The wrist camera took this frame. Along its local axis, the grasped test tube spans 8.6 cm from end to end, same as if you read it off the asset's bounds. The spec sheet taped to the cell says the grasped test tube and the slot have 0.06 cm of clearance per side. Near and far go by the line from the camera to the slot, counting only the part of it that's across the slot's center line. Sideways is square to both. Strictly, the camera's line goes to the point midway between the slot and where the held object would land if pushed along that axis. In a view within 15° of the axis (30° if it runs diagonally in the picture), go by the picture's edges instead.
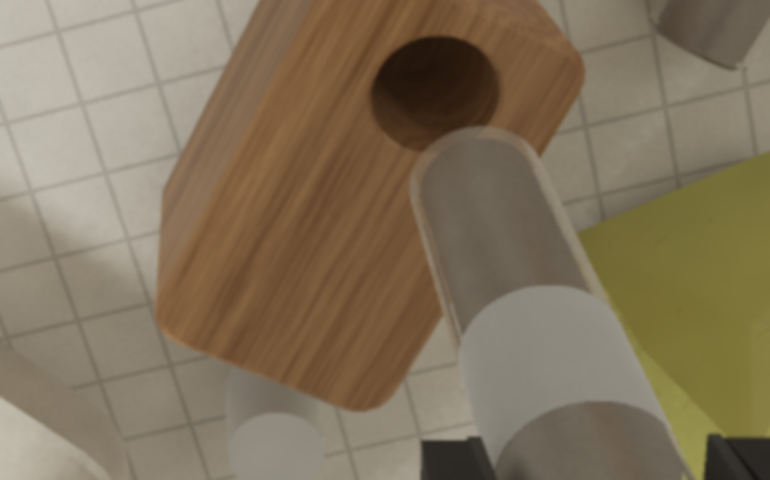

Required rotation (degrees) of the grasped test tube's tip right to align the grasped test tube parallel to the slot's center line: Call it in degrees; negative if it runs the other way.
-2
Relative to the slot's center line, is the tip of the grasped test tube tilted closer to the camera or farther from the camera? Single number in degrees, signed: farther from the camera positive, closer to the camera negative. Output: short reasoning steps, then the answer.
If it were straight, the grasped test tube would be seen about 29° from end-on
It's seen about 32° from end-on
Its back end leans 32 - 29 = 3° farther from the camera, so its tip points closer to the camera
So: -3
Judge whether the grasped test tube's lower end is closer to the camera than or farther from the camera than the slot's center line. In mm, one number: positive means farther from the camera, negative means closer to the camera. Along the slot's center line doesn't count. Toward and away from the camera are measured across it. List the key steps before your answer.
Tip at (475, 182), slot at (435, 96)
Gap along the axis ≈ 22.3 mm
Pushed straight in, it lands at (449, 123)
Its miss has a component of 29.3 px farther from the camera
Scale that way ≈ 5.31 px/mm
Offset = 29.3 / 5.31 = 5.5 mm
So: 5.5
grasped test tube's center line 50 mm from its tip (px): (556, 394)
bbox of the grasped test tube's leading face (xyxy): [415, 129, 534, 232]
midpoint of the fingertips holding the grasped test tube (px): (591, 466)
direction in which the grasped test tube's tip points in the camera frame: [0.01, -0.40, 0.92]
